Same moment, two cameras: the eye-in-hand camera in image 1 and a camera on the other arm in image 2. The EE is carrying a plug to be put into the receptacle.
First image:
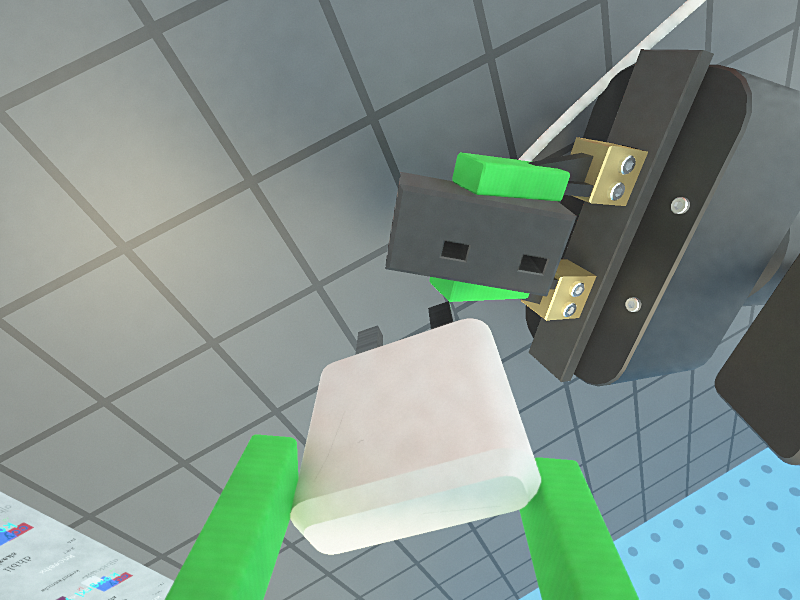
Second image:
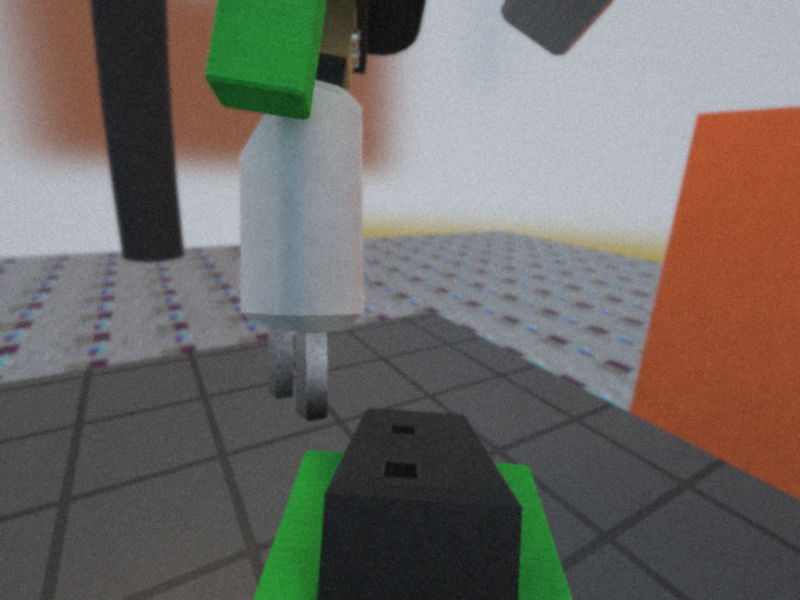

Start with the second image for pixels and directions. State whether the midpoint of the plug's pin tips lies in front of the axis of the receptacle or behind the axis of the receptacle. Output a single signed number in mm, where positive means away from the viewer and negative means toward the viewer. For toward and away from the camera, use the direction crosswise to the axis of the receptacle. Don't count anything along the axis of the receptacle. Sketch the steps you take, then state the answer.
The second image: tip at x=294, y=405, receptacle at x=402, y=444
The first image: tip at x=405, y=321, receptacle at x=494, y=258
Let g be the gap along the axis, d the offset away from the second image's camera, and s the offset to the right in the second image
s ≈ -20.3 mm
In the second image it looks 6.4 mm out along the axis: 0.96 g + 0.27 d + 0.04 s = 6.4
In the first image it looks -30.8 mm across the axis (right is positive): -0.85 d + 0.52 s = -30.8
Solving: g = 0.8 mm, d = 23.8 mm
=> 23.8

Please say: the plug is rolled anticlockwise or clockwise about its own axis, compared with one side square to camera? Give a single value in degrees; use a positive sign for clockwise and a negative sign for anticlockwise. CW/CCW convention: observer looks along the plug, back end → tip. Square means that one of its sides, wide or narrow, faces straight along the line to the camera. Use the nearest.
-17

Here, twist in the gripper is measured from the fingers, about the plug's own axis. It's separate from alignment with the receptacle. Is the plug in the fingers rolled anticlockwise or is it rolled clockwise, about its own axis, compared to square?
anticlockwise

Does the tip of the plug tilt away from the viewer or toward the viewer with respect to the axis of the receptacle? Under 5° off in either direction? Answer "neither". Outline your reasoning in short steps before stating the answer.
If it were straight, the plug would be seen about 79° from end-on
It's seen about 77° from end-on
Its back end leans 79 - 77 = 2° toward the viewer, so its tip points away from the viewer
=> neither

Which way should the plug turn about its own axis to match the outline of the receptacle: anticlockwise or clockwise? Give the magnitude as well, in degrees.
32° clockwise

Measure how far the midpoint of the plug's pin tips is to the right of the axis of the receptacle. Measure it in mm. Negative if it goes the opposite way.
-20.3
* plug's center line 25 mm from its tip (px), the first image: x=407, y=378
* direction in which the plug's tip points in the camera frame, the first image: [-0.01, -0.51, 0.86]
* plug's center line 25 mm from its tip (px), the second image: x=293, y=289
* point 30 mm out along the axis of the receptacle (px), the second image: x=413, y=263
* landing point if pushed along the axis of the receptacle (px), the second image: x=294, y=409
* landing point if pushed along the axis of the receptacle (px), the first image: x=405, y=319

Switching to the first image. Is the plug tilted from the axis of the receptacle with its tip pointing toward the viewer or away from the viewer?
toward

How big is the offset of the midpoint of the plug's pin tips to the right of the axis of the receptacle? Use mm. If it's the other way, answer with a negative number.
-28.0

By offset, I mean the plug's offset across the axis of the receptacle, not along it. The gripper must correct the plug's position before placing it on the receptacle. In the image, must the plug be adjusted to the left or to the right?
To the right
